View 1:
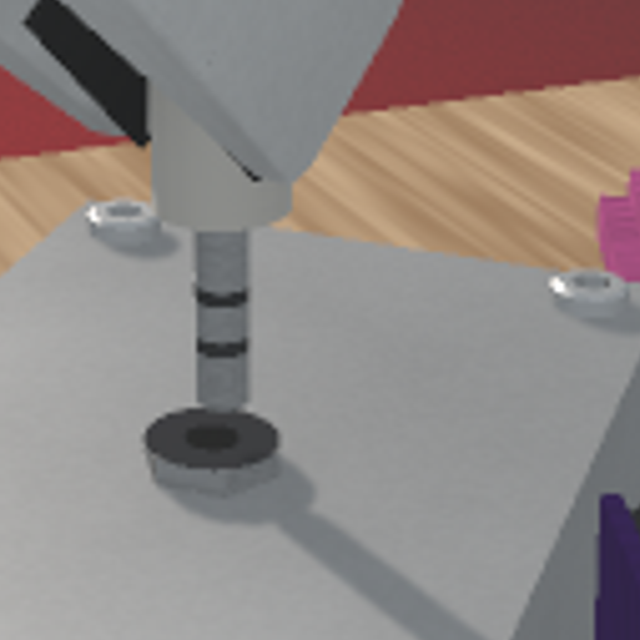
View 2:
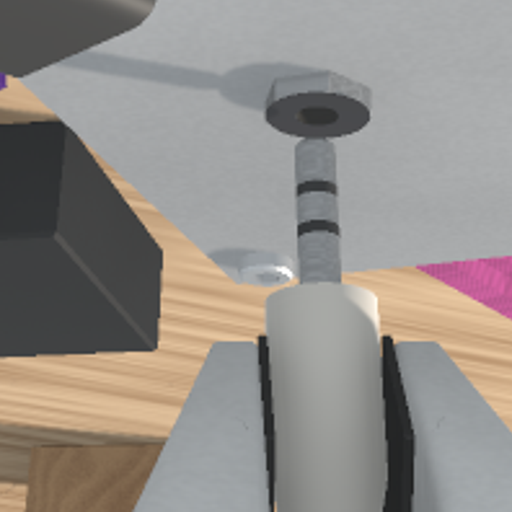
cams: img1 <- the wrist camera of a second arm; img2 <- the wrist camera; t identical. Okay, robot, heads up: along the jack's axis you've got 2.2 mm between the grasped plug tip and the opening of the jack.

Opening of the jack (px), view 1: [212, 438]
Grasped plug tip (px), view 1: [223, 405]
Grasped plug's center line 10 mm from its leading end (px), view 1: [222, 265]
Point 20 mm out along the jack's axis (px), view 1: [218, 155]
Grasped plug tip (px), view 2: [314, 142]
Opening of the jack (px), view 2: [317, 115]
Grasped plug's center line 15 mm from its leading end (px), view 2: [321, 313]
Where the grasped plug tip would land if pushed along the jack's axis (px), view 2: [314, 119]
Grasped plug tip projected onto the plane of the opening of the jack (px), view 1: [222, 435]
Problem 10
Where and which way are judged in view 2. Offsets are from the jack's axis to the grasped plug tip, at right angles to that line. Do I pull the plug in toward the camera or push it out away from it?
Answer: Pull it in toward the camera, 0.8 mm.
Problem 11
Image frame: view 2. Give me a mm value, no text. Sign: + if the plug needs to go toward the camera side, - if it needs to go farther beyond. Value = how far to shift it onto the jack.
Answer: 0.8
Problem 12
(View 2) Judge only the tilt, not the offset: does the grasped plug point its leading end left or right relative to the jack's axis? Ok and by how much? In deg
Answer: 2° left
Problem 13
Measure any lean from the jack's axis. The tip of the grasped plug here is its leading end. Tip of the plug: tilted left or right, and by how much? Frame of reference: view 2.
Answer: Left by 2°
